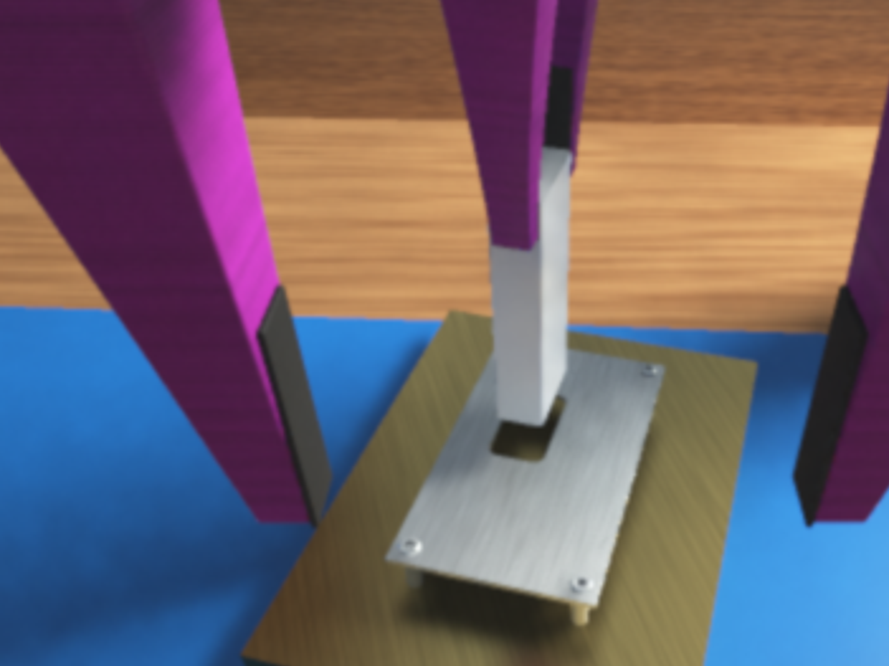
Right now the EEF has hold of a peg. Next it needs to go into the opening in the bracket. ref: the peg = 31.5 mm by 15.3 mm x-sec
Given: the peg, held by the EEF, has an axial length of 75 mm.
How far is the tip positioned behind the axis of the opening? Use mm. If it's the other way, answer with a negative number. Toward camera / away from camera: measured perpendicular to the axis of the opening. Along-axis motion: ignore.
0
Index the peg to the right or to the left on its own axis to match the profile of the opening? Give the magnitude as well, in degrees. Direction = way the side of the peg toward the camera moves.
0 deg
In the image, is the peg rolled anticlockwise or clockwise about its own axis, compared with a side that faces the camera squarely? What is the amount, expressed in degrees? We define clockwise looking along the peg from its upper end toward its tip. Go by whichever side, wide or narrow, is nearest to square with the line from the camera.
clockwise, 16 deg
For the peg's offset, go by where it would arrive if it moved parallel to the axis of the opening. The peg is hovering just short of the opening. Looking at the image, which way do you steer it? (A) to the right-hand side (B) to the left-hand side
B
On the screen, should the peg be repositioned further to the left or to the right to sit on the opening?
It should be repositioned further to the left.
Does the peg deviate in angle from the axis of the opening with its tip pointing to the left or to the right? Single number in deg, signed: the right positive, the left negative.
0
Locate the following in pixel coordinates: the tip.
(532,391)
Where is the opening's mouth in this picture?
(528,424)
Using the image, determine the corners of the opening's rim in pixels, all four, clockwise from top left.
(516,387), (568,397), (542,464), (485,453)
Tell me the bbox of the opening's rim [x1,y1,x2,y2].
[485, 387, 568, 464]
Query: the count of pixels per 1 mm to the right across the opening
2.9
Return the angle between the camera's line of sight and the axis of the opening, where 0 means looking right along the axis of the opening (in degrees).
48 deg
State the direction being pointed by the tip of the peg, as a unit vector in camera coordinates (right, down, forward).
[-0.02, 0.68, 0.73]
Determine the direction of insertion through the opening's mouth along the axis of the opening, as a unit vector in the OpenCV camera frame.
[-0.02, 0.68, 0.74]
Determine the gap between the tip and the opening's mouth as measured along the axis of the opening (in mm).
15 mm
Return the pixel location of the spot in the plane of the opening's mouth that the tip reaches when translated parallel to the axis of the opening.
(532,425)
